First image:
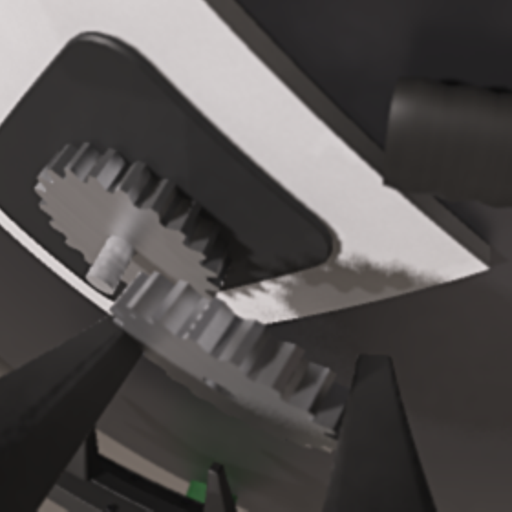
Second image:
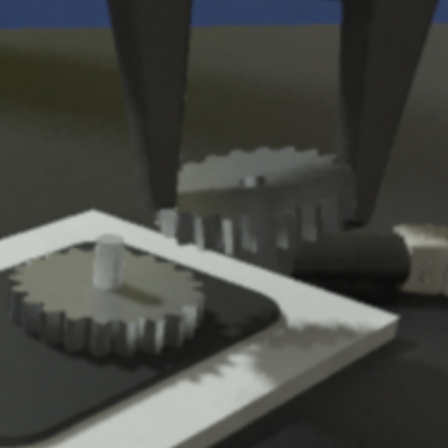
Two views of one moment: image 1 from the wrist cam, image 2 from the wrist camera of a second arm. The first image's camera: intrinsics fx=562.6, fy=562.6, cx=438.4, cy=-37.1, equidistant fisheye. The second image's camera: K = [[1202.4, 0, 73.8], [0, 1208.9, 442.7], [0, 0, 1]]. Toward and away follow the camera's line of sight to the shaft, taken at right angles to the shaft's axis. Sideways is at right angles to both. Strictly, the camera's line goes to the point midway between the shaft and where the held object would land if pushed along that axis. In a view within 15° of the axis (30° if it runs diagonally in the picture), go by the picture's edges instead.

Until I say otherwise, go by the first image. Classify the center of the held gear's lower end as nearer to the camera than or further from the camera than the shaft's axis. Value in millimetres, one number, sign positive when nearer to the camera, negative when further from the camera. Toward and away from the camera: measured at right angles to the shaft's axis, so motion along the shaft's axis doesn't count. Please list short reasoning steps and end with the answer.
The first image: leading end at x=241, y=354, shaft at x=99, y=284
The second image: leading end at x=255, y=213, shaft at x=111, y=238
Let g be the gap along the axis, d the offset away from the first image's camera, and s the offset to the right in the first image
s ≈ 27.7 mm
In the first image it looks -1.4 mm out along the axis: 0.95 g + 0.32 d - 0.04 s = -1.4
In the second image it looks 7.8 mm out along the axis: 0.94 g - 0.33 d - 0.09 s = 7.8
Solving: g = 5.2 mm, d = -16.4 mm
Answer: +16.4
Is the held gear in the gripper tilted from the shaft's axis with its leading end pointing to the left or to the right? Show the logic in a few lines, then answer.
Leading end at x=241, y=354
10 mm back along its center line: x=211, y=401
If it were straight, that would be at x=223, y=405
The difference has a component of 11.6 px to the left
At about 6.41 px/mm, that's 11.6 / 6.41 = 1.8 mm
Its tail end leans asin(1.8 / 10) = 10° that way, so its leading end points to the right
Answer: Right
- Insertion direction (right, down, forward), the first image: [0.11, -0.44, 0.89]
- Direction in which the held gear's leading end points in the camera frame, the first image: [0.31, -0.41, 0.86]
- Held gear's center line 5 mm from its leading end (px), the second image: x=254, y=191
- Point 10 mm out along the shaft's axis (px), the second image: x=114, y=193
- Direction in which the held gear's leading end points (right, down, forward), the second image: [0.14, 0.84, 0.52]
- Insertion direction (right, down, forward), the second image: [-0.06, 0.87, 0.50]
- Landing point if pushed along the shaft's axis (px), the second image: x=252, y=236
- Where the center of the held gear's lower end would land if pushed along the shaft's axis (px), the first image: x=250, y=329
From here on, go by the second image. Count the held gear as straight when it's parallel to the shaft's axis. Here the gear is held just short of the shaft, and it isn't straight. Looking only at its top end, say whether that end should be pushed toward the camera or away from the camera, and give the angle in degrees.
Away from the camera, 3°
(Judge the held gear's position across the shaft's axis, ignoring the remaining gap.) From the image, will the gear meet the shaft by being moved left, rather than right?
Yes
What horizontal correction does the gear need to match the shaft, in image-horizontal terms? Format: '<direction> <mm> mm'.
left 30.5 mm
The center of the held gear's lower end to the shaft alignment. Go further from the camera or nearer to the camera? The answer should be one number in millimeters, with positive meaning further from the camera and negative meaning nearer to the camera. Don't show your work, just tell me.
-10.4
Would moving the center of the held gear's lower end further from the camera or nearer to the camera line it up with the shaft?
Nearer
